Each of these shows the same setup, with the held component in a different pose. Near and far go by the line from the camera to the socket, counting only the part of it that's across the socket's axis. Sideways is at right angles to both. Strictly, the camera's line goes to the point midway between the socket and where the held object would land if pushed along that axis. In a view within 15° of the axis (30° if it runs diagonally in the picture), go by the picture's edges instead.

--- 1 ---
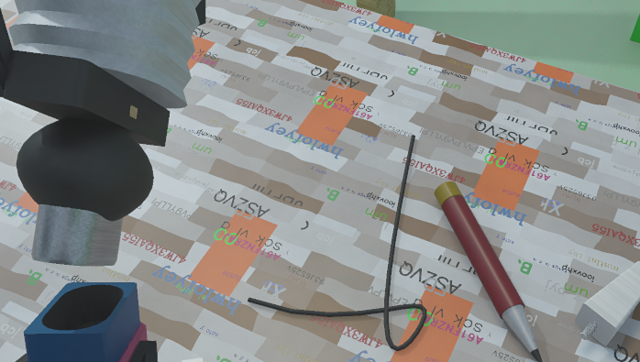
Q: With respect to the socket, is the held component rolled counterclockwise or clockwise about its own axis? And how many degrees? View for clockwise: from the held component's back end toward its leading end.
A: Clockwise, 8°

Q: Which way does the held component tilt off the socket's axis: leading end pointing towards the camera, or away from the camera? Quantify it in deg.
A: Towards, 17°

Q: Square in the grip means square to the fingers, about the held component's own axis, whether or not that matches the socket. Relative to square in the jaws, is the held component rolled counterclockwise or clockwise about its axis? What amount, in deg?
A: Counterclockwise, 25°

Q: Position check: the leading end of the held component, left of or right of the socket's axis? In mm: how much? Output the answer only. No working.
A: Left, 1.0 mm
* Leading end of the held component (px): (75,262)
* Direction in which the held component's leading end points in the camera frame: [-0.13, 0.99, -0.05]

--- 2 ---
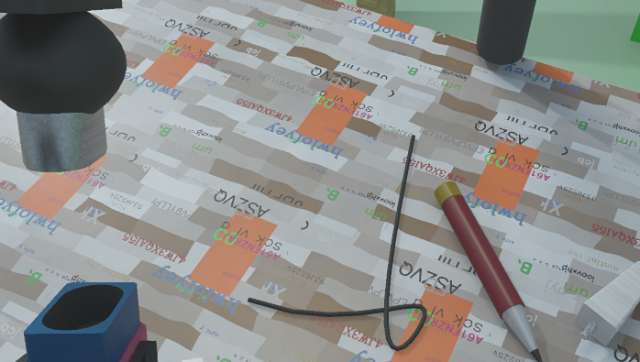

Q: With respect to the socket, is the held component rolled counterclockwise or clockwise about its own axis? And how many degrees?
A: 0°

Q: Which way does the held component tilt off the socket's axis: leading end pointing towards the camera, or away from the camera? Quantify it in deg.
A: 0°

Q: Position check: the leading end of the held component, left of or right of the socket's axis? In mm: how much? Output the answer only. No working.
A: 0.0 mm
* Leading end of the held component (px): (67,159)
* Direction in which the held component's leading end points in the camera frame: [-0.04, 0.95, 0.31]

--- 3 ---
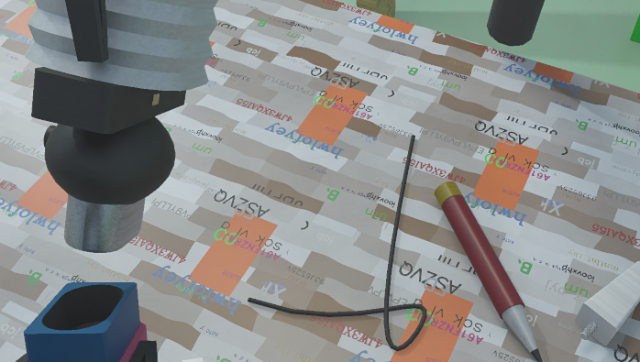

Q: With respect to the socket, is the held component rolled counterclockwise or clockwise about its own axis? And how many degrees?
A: Clockwise, 6°

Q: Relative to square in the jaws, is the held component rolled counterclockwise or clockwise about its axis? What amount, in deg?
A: Clockwise, 8°

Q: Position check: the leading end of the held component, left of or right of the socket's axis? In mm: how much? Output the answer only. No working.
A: Right, 6.4 mm
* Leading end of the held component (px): (103,235)
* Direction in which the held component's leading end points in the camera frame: [-0.23, 0.93, 0.29]

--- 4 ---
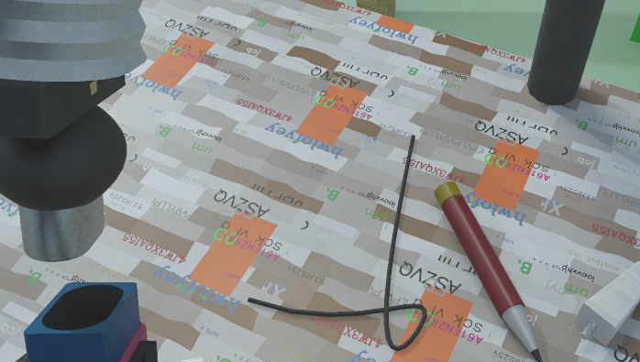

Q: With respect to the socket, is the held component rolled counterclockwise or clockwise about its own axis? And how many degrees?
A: Clockwise, 1°

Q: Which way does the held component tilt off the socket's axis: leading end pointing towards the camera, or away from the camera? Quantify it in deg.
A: Away, 5°

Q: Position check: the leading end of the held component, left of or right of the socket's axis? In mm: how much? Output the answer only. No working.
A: Left, 2.5 mm
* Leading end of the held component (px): (66,240)
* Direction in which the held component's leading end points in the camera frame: [-0.10, 0.92, 0.38]

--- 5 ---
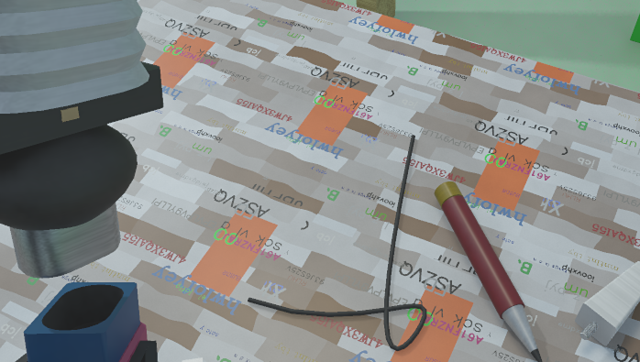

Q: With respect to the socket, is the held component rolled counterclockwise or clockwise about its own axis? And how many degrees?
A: Clockwise, 37°

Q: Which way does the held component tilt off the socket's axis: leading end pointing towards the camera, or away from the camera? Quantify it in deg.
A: Away, 8°

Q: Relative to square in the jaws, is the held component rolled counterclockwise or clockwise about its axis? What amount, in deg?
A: Clockwise, 6°

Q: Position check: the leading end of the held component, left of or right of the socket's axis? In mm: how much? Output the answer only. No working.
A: Left, 1.6 mm
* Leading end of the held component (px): (72,255)
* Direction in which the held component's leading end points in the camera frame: [-0.05, 0.89, 0.45]

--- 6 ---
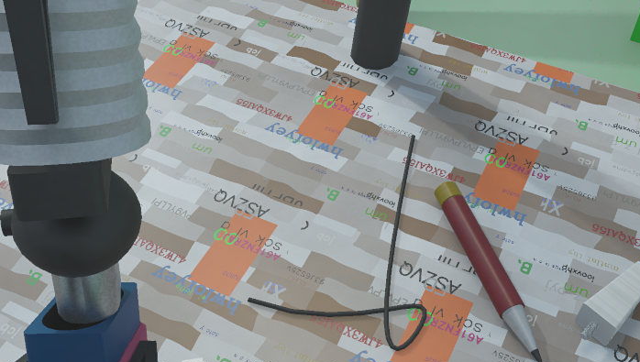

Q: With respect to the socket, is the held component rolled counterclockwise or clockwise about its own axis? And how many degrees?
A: Counterclockwise, 14°

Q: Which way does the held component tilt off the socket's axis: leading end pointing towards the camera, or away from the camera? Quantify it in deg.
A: Away, 5°

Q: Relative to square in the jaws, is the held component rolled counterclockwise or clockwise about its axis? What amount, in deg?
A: 0°

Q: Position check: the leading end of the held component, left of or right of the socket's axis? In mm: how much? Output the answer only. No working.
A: Right, 1.7 mm
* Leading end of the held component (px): (91,298)
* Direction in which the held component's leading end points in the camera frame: [-0.04, 0.91, 0.41]

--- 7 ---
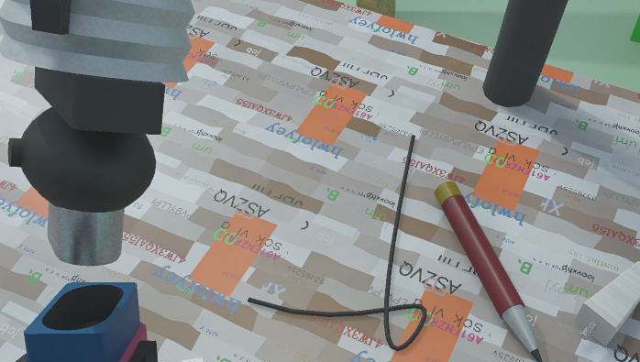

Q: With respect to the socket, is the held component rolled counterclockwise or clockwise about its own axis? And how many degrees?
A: Counterclockwise, 29°

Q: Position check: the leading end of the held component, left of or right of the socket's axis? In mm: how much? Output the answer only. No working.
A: Right, 1.2 mm
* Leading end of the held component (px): (83,247)
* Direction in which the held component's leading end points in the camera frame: [-0.17, 0.95, 0.26]

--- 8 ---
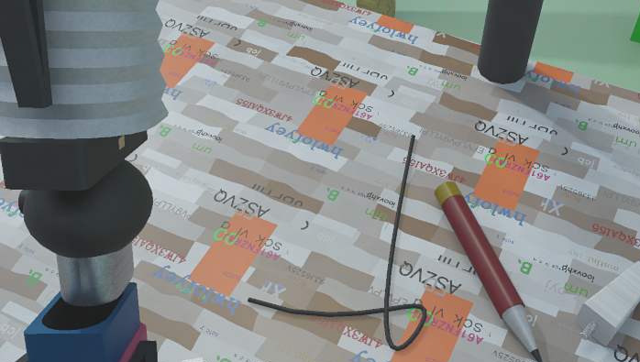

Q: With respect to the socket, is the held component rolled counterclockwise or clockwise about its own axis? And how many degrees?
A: 0°

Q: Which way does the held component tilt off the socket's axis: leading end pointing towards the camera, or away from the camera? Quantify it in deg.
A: 0°

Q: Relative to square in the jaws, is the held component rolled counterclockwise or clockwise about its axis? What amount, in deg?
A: 0°

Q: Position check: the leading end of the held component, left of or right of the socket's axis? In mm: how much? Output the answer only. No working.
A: Right, 4.1 mm
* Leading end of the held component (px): (99,286)
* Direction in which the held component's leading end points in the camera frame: [-0.04, 0.95, 0.32]
